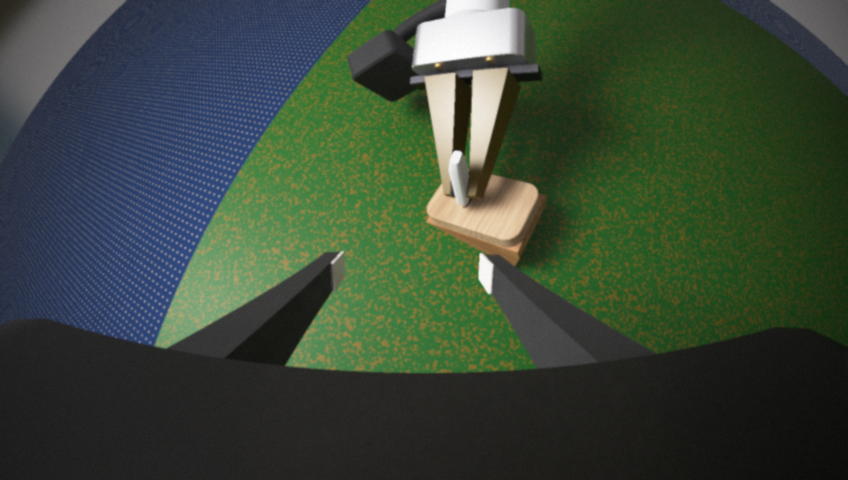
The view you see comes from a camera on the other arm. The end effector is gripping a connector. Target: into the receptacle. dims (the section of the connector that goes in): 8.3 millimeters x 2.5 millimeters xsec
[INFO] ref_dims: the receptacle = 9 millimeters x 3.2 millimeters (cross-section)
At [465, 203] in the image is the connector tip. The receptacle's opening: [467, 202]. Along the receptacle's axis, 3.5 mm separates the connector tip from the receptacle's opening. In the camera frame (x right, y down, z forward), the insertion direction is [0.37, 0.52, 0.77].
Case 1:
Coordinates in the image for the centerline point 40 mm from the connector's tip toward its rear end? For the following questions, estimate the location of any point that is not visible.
[457, 162]
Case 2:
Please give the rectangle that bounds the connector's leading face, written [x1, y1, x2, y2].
[462, 197, 468, 208]
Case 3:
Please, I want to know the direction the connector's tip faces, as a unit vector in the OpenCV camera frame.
[0.21, 0.46, 0.86]
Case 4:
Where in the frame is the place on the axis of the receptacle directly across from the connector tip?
[466, 199]
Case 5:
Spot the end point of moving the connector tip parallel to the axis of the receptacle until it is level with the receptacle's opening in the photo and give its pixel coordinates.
[467, 206]
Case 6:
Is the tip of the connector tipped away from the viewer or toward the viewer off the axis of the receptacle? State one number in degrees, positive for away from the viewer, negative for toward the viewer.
7.9
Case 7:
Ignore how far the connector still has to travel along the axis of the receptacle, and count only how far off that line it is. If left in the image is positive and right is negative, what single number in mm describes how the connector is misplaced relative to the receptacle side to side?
+1 mm
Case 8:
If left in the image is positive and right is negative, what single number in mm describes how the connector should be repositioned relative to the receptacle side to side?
-1 mm
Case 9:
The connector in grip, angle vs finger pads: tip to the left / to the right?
left
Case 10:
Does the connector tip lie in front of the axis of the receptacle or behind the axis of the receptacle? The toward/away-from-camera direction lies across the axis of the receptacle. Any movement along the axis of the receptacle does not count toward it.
in front
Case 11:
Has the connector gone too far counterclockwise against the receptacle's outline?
Yes
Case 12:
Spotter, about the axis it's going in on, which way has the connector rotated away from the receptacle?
Counterclockwise
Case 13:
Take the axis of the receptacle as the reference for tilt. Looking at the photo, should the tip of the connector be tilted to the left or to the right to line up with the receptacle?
To the right.
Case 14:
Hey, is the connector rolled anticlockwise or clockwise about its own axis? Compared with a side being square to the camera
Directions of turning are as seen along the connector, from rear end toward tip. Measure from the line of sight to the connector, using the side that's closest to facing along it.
clockwise
